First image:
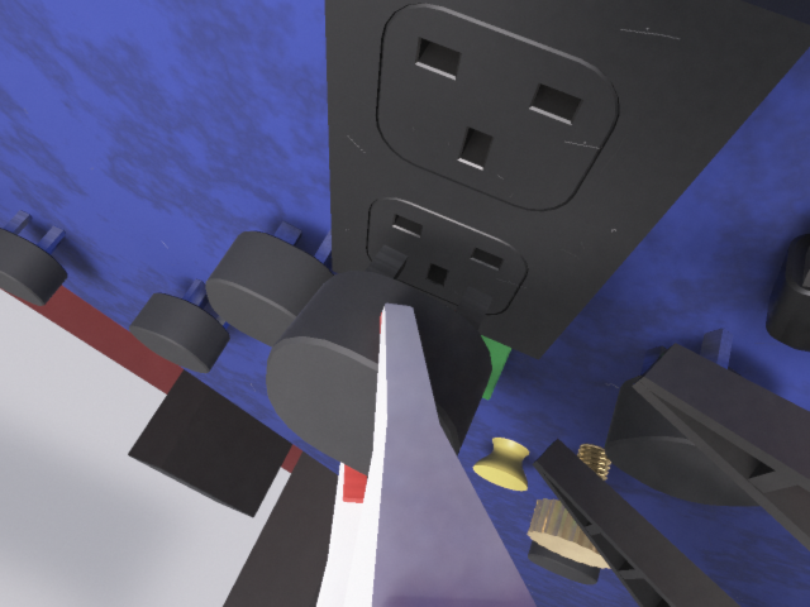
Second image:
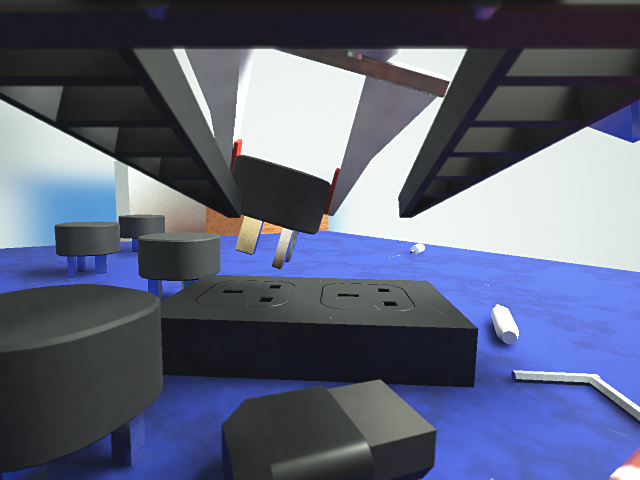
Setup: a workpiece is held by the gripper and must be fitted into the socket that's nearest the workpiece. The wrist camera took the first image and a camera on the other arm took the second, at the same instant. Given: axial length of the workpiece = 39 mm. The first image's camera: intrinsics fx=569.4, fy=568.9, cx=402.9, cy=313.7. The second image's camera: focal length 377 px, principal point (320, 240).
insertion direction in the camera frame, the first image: [0.40, -0.81, 0.43]
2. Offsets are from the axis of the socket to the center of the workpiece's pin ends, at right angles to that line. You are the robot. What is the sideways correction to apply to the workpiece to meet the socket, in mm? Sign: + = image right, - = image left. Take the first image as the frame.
-1.0 mm
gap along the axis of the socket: 15.8 mm
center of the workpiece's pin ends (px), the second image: (261, 257)
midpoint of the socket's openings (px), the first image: (440, 261)
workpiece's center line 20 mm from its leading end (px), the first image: (393, 356)
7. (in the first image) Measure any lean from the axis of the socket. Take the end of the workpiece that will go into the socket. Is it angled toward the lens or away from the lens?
Away from the lens
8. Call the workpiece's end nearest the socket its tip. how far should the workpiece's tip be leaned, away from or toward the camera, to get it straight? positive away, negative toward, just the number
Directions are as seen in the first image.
-15°
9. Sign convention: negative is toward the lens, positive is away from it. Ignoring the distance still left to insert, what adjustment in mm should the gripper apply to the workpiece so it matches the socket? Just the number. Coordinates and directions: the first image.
5.7
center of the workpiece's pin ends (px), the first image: (426, 301)
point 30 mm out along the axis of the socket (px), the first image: (396, 355)
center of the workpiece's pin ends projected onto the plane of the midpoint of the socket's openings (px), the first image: (449, 252)
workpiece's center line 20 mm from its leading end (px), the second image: (273, 213)
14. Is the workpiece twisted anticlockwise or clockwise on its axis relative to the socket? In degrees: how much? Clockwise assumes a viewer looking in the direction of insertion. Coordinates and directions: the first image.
1° clockwise
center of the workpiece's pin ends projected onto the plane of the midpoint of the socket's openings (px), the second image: (261, 293)
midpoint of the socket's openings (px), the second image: (249, 291)
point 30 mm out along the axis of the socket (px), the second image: (248, 224)
